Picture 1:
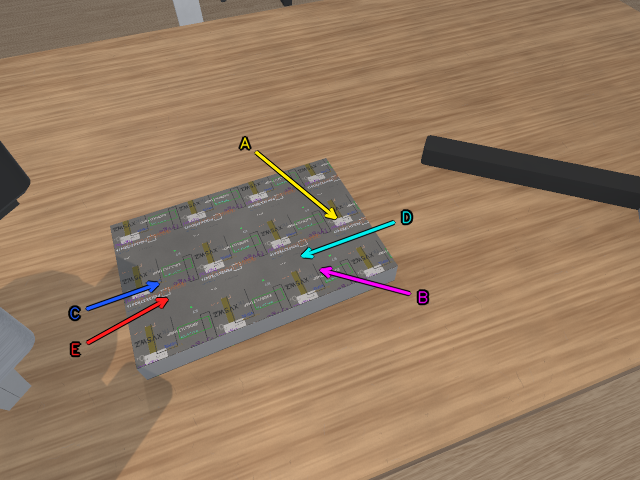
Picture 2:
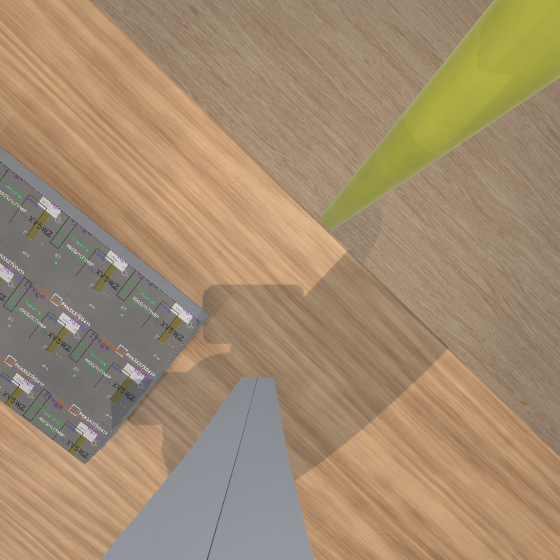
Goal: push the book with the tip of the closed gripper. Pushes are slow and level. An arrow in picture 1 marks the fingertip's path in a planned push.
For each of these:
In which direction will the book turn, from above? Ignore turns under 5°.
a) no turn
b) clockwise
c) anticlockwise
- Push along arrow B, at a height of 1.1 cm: c
